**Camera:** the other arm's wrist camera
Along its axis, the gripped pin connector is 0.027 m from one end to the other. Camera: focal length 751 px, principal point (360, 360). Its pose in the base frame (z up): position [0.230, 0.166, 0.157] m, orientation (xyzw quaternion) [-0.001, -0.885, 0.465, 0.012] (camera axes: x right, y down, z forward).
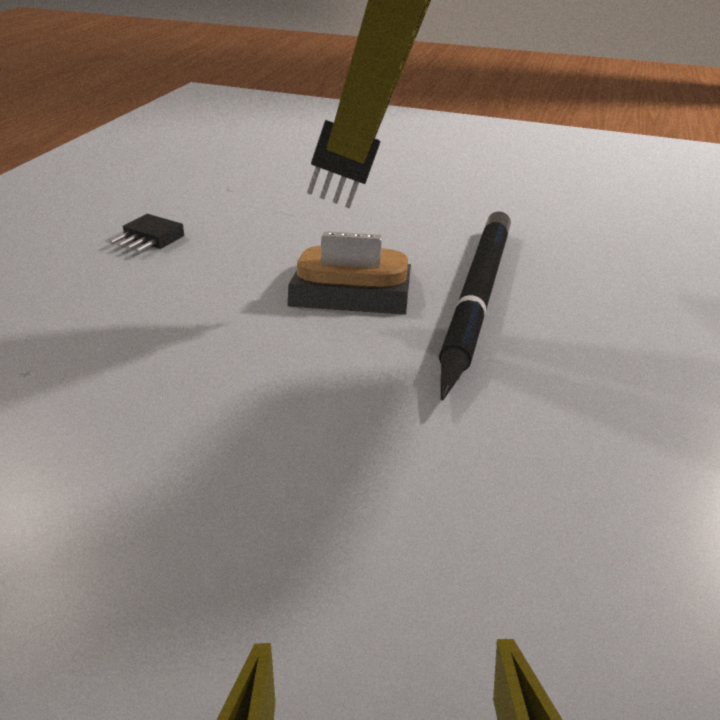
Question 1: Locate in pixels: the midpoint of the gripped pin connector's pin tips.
(328, 200)
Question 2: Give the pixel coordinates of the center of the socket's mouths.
(352, 235)
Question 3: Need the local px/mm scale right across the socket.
2.6
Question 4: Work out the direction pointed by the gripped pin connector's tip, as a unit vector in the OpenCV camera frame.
[-0.34, 0.89, 0.31]
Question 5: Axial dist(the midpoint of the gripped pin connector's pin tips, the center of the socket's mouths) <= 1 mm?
no
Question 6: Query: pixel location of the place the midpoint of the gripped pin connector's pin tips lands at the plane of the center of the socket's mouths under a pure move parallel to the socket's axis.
(327, 236)
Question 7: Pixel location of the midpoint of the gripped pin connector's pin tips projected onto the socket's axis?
(353, 199)
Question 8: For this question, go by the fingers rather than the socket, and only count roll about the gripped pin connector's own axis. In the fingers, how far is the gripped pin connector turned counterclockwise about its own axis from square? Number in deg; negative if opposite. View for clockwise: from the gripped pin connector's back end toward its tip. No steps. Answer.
9
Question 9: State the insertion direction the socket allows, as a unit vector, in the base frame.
[0.02, 0.20, -0.98]
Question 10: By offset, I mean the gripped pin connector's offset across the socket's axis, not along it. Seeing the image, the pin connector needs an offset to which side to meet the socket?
The right
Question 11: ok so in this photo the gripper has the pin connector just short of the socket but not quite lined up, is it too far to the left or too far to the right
too far to the left
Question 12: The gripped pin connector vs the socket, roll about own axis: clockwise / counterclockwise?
counterclockwise
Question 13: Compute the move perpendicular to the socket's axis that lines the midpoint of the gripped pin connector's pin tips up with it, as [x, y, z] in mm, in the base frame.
[-9.4, -4.3, -1.1]
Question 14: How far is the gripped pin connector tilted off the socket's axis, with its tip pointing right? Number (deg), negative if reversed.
-18
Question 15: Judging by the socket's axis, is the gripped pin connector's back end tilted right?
yes
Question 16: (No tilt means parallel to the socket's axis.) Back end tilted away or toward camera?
away
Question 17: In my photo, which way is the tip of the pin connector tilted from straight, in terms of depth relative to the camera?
Toward the camera
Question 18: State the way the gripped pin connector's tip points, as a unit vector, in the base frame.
[0.33, 0.24, -0.91]
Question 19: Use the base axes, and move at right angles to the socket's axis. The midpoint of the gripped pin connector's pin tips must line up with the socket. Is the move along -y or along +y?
-y
